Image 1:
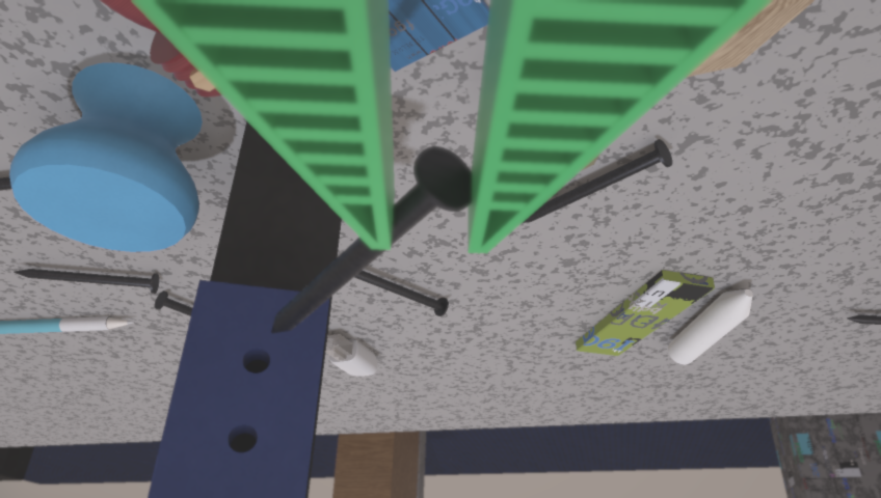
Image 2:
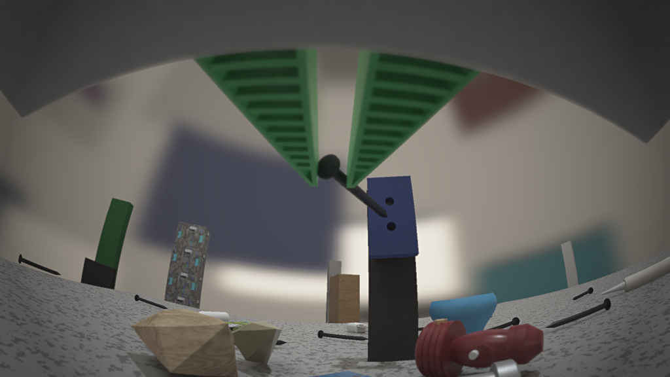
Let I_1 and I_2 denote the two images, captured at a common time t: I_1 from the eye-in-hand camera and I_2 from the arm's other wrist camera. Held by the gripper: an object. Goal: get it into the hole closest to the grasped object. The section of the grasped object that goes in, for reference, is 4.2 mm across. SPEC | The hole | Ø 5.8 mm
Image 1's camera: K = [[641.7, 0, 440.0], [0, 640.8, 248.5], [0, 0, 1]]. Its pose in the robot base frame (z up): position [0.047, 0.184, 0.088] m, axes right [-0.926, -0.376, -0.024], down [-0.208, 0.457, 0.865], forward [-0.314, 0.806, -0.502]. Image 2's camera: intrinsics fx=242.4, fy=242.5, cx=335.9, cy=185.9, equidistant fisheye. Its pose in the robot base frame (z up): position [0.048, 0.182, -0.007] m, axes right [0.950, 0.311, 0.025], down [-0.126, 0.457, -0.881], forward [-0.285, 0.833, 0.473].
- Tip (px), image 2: (386, 217)
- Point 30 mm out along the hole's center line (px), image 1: (253, 303)

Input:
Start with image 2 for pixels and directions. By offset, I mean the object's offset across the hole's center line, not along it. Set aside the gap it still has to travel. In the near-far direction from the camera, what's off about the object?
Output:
It's too near the camera.

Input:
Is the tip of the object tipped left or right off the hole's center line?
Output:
Right

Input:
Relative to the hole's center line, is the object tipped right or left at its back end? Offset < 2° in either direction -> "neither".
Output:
Left

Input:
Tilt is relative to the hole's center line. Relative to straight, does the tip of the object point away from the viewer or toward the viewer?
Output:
away

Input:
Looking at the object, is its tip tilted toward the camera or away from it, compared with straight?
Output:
away
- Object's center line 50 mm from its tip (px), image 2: (341, 178)

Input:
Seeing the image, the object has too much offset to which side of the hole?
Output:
The left

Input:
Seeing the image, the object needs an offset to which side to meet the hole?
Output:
The right
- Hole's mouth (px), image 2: (391, 226)
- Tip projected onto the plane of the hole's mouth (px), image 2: (385, 227)
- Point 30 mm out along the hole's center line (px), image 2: (394, 206)
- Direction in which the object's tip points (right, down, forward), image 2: [0.51, 0.39, 0.77]
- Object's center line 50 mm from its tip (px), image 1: (407, 212)
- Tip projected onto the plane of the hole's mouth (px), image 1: (272, 361)
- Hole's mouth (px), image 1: (256, 360)
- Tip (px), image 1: (272, 332)
